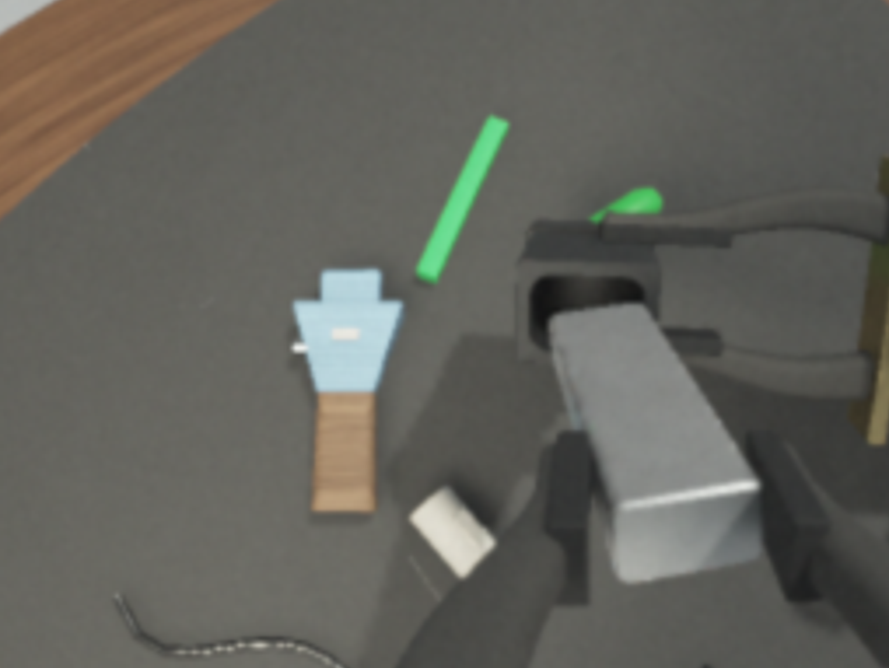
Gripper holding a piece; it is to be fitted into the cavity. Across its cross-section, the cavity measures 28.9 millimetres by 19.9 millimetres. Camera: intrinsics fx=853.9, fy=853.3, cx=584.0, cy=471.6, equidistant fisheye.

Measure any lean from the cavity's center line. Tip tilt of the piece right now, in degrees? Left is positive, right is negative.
+8°
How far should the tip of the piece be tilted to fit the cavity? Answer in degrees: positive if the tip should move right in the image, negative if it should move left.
+8°
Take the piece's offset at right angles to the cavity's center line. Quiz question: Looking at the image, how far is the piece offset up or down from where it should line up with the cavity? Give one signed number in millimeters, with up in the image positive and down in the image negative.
-3.0 mm
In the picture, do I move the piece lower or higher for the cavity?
Move it higher in the picture.
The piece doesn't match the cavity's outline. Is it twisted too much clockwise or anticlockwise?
anticlockwise
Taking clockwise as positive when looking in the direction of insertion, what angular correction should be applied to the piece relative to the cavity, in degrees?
9°
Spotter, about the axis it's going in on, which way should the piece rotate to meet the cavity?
Clockwise
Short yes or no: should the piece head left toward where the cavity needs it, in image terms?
Yes
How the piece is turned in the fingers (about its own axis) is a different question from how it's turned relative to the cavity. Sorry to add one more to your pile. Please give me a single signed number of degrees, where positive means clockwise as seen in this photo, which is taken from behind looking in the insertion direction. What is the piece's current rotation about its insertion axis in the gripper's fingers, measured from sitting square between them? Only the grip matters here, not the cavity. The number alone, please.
-5
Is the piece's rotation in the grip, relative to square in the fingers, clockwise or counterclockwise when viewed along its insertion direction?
Counterclockwise
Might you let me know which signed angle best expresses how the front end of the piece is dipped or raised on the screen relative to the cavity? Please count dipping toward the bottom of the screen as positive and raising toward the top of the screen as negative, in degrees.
-4°
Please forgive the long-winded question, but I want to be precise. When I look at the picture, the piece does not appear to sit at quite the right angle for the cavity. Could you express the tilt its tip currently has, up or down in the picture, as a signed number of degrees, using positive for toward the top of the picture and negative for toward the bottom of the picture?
+4°
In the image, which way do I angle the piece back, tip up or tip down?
Tip down
